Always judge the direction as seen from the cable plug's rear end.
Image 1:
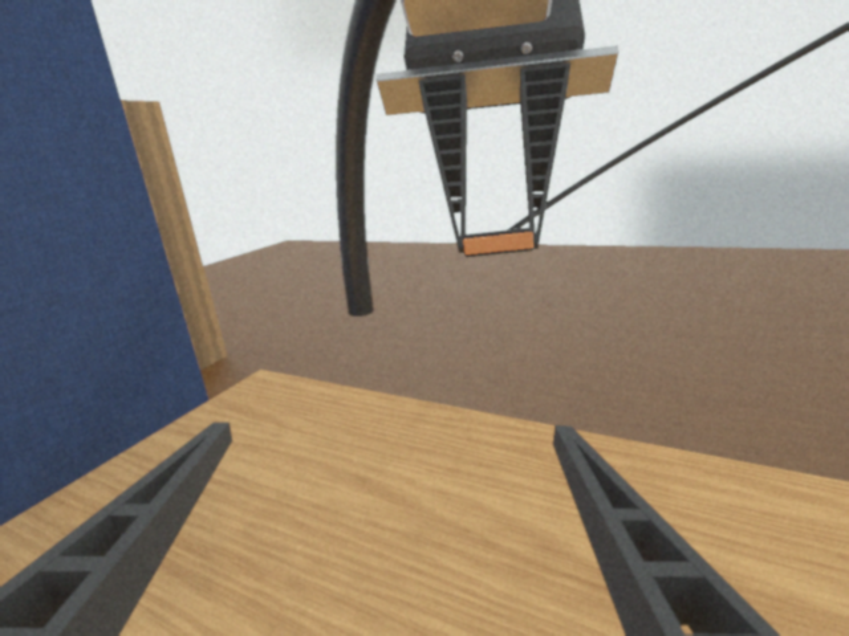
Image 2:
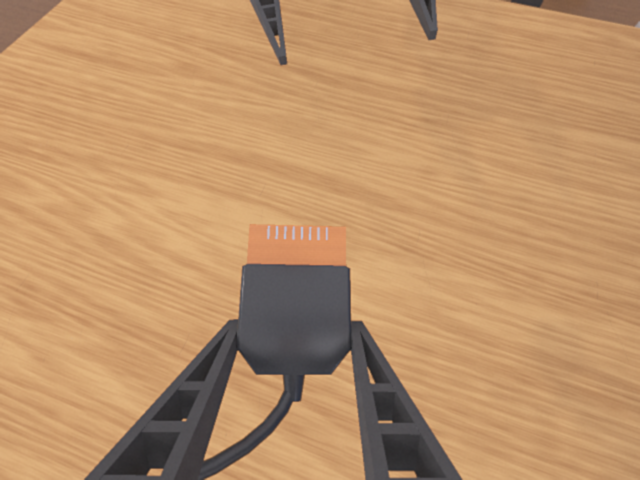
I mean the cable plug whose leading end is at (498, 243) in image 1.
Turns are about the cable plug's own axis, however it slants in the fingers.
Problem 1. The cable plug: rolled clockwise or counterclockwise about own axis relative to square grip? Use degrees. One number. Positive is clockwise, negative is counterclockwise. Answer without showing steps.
3
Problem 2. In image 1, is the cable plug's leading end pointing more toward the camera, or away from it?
Toward
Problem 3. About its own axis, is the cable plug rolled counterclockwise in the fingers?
No
